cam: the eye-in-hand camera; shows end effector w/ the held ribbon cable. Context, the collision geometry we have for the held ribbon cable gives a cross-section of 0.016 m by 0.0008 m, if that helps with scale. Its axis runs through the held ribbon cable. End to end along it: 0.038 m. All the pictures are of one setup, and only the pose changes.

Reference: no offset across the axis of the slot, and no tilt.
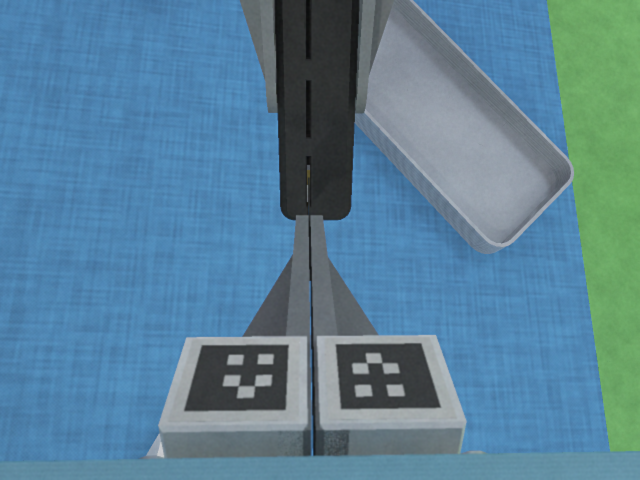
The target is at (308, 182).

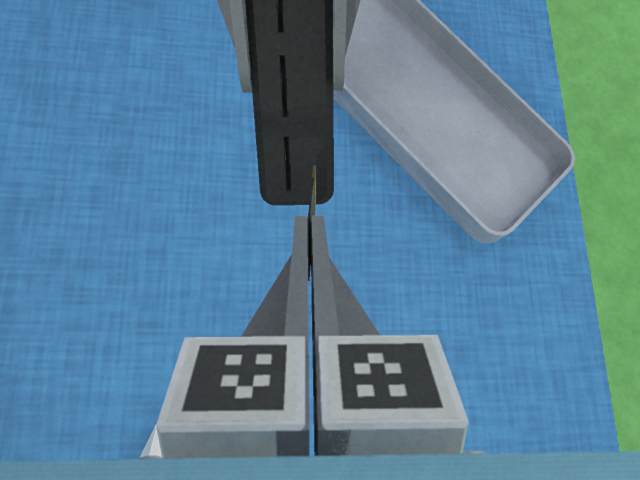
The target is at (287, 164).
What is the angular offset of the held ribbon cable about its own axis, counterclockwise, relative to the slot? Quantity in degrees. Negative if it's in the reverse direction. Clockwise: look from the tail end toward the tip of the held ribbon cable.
-2
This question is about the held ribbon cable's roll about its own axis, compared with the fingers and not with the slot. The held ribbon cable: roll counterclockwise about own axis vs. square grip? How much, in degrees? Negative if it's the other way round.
0
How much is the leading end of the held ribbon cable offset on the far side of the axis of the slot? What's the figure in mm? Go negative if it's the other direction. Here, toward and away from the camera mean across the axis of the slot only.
7
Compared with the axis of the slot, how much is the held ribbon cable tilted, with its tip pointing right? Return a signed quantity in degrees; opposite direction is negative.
3
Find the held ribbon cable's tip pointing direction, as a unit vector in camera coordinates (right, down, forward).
[0.03, -0.46, 0.89]
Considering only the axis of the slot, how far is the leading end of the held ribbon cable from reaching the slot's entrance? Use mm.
3 mm

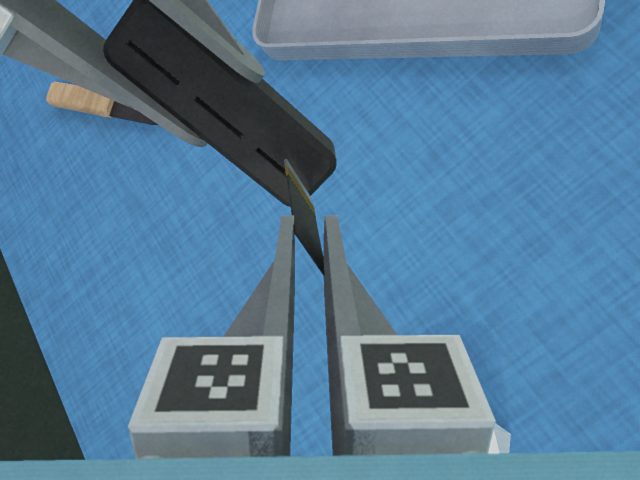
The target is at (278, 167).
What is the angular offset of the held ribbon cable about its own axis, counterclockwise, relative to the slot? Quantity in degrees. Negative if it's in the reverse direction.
-19
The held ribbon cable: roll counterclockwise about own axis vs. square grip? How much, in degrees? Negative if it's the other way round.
28
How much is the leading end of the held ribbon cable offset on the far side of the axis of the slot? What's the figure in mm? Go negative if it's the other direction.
1
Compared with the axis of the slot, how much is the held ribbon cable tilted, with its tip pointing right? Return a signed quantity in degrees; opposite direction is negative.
-6
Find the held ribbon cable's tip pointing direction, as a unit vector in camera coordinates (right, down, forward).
[-0.11, -0.57, 0.81]
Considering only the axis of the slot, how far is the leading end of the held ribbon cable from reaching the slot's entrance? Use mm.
6 mm

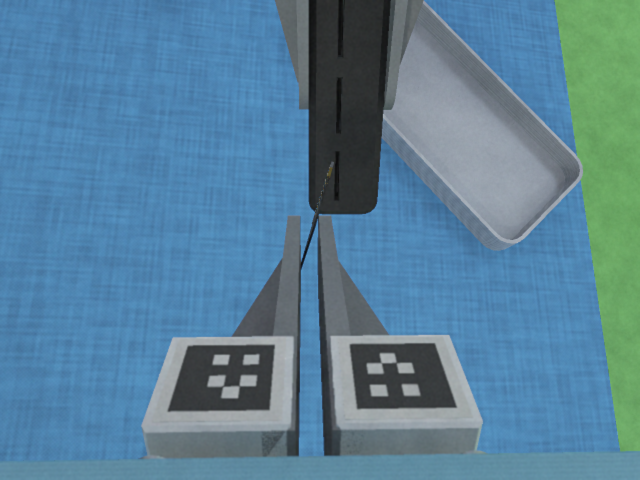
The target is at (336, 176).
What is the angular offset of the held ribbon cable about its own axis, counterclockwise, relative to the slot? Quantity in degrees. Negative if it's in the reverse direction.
-16
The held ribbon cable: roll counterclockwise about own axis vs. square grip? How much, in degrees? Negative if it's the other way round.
-16
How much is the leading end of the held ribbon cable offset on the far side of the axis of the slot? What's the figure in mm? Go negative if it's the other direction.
-3
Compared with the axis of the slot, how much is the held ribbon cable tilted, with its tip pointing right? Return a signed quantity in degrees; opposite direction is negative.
9
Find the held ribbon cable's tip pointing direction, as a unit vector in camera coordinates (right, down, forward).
[0.13, -0.52, 0.85]
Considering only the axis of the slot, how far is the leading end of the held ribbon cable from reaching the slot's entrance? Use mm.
13 mm

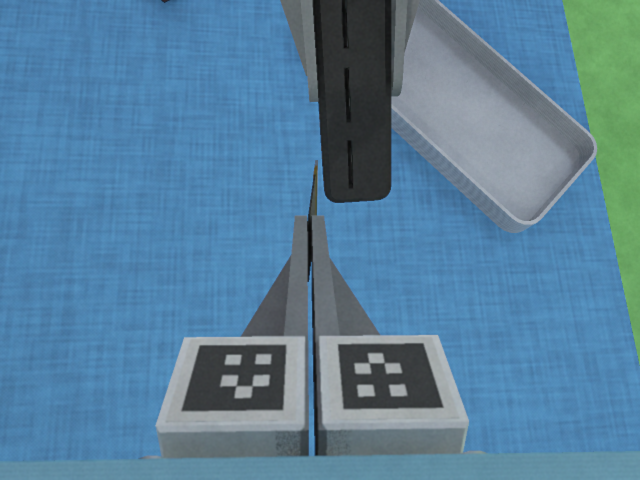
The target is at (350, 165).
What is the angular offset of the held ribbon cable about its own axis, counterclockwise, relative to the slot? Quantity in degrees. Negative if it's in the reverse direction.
-4
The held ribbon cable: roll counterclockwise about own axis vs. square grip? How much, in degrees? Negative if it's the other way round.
0
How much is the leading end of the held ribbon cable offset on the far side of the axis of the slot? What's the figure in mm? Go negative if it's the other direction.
-2
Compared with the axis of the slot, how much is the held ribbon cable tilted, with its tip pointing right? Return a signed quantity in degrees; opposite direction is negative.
5
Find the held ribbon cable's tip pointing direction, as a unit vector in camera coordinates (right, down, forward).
[0.05, -0.52, 0.85]
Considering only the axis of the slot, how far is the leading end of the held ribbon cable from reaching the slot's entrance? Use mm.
18 mm

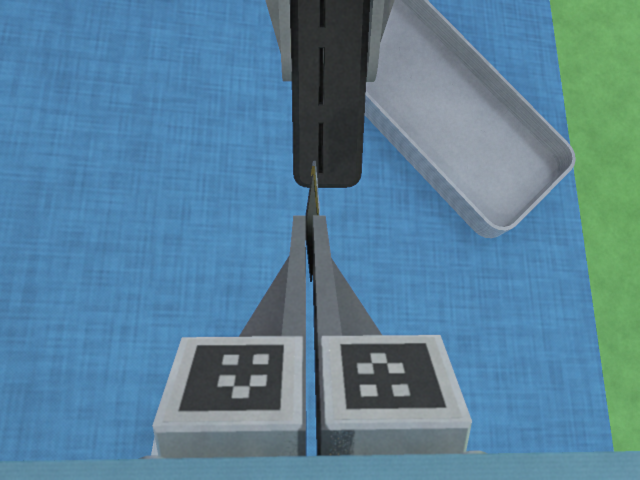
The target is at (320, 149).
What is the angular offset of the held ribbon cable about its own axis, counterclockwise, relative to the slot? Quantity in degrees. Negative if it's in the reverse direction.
5
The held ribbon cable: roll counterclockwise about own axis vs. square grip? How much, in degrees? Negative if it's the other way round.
5
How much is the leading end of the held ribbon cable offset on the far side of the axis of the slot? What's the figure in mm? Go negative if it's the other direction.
6
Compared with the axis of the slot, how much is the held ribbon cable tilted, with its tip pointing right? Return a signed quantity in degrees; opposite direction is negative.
4
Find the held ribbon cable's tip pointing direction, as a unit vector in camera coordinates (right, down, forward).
[0.04, -0.51, 0.86]
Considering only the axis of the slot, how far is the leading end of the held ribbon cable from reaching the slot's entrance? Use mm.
17 mm

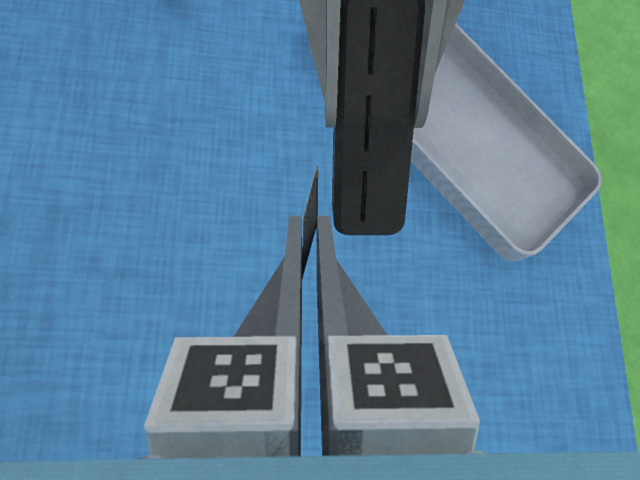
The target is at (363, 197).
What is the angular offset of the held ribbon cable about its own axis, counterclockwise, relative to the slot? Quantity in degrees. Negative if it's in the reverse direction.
-13
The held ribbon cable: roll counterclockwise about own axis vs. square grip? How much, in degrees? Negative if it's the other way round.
-13
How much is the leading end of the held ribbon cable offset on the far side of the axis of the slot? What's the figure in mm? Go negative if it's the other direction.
-5
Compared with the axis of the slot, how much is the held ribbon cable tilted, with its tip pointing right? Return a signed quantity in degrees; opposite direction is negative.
1
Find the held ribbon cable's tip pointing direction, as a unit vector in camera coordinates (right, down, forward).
[0.00, -0.47, 0.88]
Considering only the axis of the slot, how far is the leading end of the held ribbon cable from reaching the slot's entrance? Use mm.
2 mm

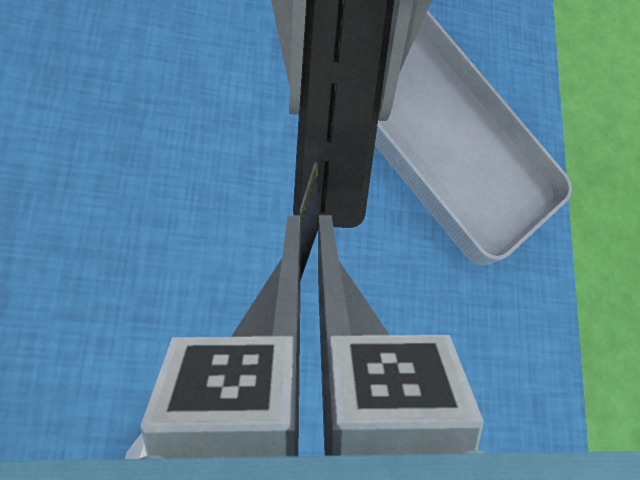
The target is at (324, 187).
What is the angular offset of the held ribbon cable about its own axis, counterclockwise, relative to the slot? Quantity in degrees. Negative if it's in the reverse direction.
-12
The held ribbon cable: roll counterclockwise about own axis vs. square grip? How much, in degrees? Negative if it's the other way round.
-16
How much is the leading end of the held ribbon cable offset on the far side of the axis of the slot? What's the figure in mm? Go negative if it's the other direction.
-1
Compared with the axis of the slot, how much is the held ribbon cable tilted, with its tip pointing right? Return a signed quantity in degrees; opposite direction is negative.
0
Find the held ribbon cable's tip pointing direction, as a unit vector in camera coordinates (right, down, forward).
[-0.02, -0.51, 0.86]
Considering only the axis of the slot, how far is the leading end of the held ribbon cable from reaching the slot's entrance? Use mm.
2 mm
